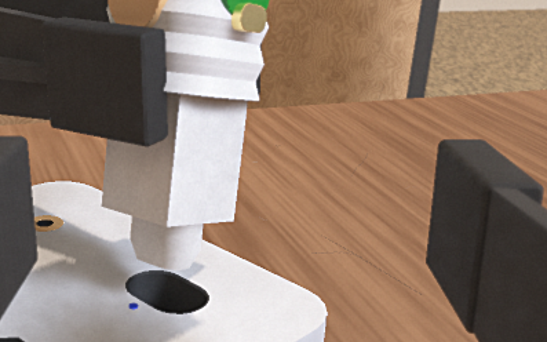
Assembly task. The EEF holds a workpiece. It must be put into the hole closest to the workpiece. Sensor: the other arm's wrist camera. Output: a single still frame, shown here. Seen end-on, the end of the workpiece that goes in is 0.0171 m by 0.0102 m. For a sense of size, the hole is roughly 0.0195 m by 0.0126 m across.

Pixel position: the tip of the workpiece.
[162, 262]

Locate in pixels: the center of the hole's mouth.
[166, 291]

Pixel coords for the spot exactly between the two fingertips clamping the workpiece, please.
[209, 69]

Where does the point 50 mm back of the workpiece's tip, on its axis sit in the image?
[187, 19]

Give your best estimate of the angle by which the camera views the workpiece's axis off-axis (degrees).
76°

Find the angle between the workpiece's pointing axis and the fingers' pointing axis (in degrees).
89°

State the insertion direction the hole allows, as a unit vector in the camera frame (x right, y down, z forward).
[-0.05, 0.89, 0.46]

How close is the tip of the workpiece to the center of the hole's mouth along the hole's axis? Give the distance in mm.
8.1 mm

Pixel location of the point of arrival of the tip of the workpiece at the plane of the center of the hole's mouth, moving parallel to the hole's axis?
[162, 294]

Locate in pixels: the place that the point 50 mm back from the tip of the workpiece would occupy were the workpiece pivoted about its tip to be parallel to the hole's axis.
[165, 22]

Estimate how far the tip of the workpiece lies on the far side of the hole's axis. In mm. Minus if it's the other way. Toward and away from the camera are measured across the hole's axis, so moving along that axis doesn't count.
-1.6

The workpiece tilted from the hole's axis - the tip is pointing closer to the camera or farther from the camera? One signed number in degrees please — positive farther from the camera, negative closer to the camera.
-15

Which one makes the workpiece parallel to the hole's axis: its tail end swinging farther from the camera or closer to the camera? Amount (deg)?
closer, 15°

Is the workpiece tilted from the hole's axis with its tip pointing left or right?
left

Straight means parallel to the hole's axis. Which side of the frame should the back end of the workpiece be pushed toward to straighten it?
Left

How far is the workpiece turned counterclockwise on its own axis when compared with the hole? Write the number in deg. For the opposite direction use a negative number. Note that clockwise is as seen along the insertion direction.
0

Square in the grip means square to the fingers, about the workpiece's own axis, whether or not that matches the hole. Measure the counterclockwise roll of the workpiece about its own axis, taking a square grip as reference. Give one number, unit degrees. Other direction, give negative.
-12
